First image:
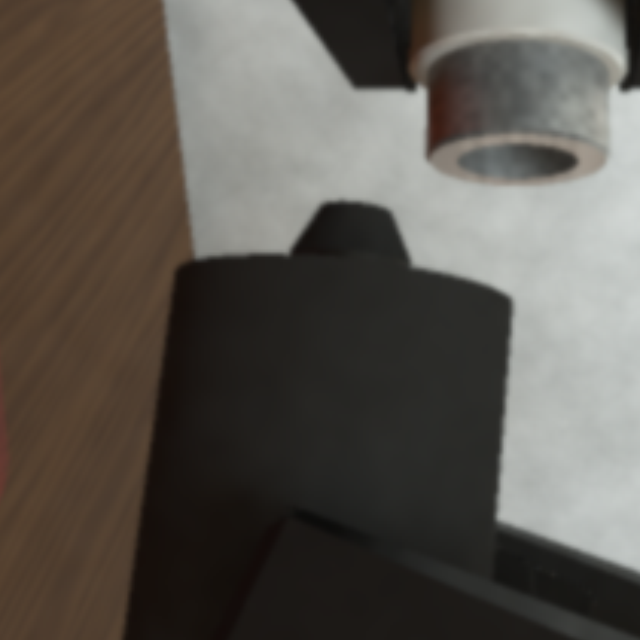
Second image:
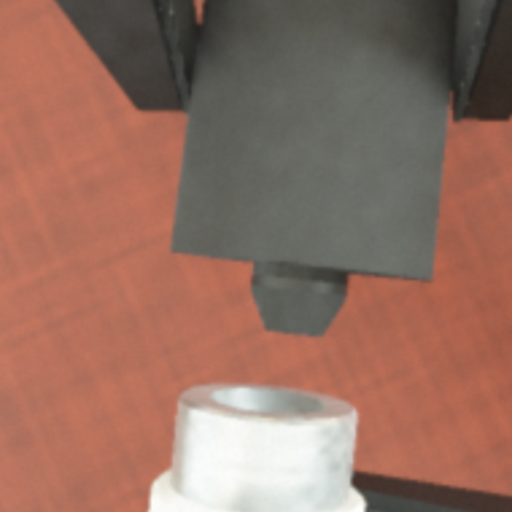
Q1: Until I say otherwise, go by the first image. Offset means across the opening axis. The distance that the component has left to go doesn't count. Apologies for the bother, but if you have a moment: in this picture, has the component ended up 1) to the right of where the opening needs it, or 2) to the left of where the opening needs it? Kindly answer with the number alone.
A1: 2
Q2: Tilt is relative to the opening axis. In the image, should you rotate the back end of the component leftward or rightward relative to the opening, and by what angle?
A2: Rightward, 4°
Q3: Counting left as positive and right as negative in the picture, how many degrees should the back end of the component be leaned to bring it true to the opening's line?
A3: -4°
